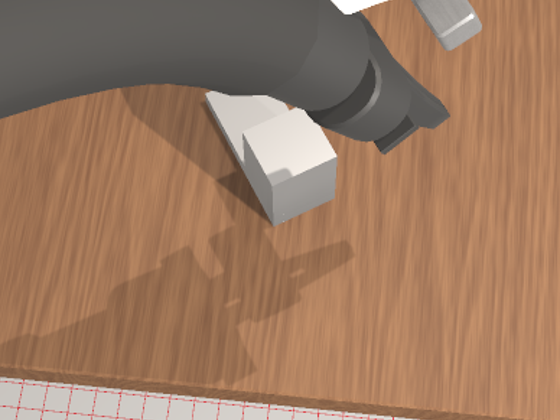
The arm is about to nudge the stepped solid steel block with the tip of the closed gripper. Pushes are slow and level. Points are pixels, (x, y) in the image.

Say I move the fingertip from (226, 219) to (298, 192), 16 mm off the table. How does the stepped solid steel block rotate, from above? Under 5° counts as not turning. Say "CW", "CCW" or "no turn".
CCW

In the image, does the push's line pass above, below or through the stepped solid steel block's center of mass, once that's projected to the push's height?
Below it
